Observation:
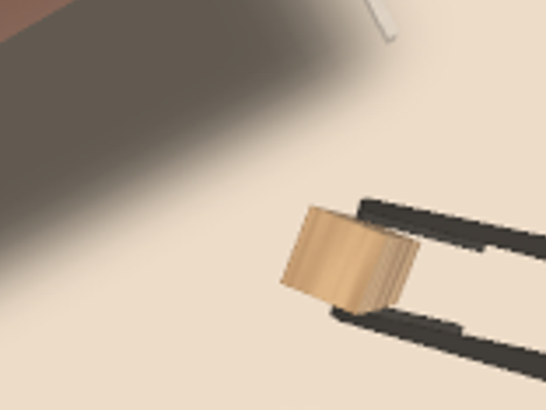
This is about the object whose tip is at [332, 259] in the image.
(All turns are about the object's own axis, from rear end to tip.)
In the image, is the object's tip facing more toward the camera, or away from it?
toward

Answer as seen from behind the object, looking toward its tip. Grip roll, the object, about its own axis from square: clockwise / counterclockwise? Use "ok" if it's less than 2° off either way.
counterclockwise
